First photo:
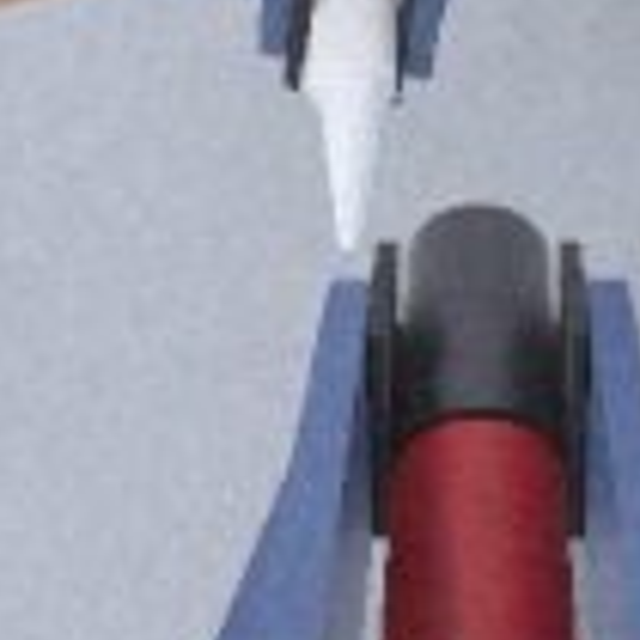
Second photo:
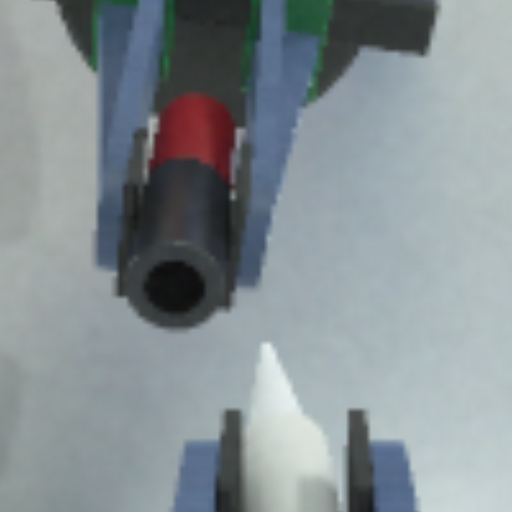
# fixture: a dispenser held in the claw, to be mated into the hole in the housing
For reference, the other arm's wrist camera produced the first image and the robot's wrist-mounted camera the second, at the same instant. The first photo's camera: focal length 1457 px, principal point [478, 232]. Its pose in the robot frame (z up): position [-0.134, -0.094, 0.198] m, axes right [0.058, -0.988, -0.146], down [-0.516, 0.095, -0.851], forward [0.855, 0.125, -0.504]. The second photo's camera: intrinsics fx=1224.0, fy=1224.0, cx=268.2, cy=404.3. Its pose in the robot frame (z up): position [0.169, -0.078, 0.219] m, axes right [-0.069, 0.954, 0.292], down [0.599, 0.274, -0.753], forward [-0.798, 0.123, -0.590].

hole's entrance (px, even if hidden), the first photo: [478, 261]
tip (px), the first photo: [348, 253]
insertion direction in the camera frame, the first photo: [0.00, 0.57, -0.82]
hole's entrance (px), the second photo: [174, 287]
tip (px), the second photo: [265, 347]
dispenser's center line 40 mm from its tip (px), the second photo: [285, 476]
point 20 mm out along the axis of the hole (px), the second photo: [165, 353]
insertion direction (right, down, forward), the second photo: [0.00, -0.56, 0.83]
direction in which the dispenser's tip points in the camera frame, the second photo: [-0.07, -0.45, 0.89]
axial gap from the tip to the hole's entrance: 7.4 mm
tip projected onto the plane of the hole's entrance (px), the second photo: [265, 323]
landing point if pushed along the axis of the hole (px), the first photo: [343, 291]

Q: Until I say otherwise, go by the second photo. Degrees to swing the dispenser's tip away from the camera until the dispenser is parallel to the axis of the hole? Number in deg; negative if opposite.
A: -7.2

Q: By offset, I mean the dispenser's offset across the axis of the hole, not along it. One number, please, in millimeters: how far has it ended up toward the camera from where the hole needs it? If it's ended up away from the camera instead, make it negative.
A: -5.3 mm

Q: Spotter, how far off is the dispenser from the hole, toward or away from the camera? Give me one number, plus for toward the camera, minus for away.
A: -5.3 mm

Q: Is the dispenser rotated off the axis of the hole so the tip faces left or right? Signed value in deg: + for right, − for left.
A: -3.4

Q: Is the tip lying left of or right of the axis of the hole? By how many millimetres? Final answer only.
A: right, 15.0 mm

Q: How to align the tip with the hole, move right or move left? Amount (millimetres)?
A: left, 15.0 mm
